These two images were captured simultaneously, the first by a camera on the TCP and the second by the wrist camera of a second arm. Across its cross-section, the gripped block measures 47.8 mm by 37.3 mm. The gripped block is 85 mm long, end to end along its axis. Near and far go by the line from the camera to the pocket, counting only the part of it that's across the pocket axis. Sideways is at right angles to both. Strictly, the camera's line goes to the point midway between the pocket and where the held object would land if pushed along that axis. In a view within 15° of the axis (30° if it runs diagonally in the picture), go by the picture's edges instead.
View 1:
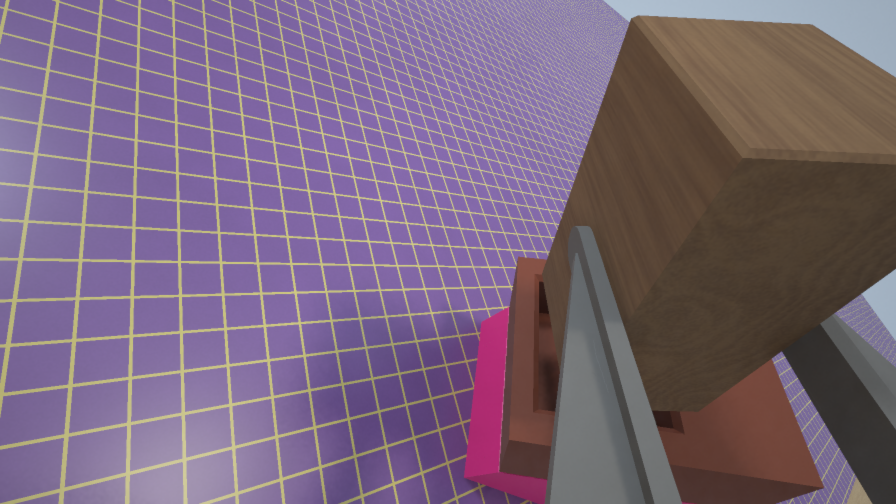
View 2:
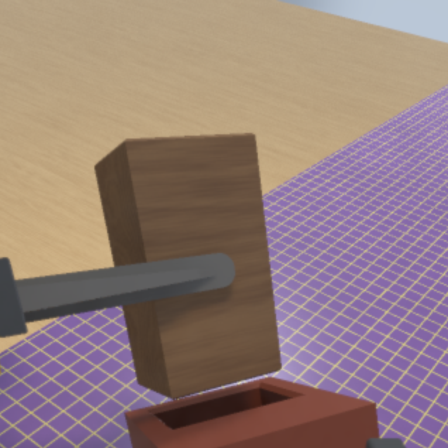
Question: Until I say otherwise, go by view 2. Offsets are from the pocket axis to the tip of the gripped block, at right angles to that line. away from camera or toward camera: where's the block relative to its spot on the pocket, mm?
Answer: toward camera, 1 mm
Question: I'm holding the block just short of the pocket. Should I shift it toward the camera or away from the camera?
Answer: I should shift it away from the camera.
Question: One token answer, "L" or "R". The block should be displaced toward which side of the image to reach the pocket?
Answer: R
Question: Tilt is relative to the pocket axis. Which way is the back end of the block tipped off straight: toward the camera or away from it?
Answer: The back end is tipped toward the camera.
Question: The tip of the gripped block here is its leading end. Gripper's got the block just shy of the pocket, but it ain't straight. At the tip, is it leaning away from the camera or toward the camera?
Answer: Away
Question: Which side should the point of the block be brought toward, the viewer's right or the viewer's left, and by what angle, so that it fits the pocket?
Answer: The viewer's right, 2°
